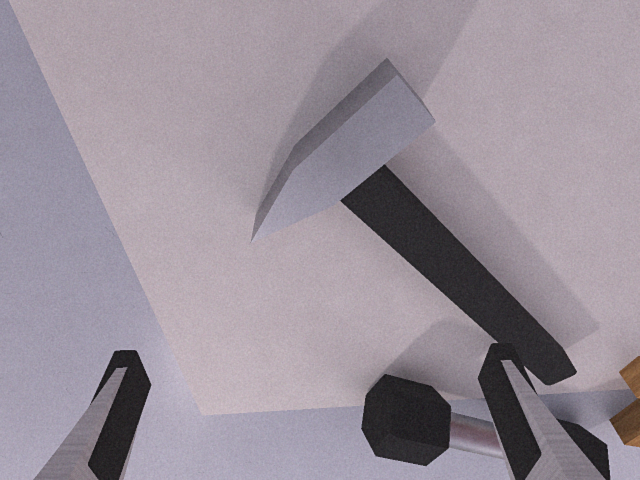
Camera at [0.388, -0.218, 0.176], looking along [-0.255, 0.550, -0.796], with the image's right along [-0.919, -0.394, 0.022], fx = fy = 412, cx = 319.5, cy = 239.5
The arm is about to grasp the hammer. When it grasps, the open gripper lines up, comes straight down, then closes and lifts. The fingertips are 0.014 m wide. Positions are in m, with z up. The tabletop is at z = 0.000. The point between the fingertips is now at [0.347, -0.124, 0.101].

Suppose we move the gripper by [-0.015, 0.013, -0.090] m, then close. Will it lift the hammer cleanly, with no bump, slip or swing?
No
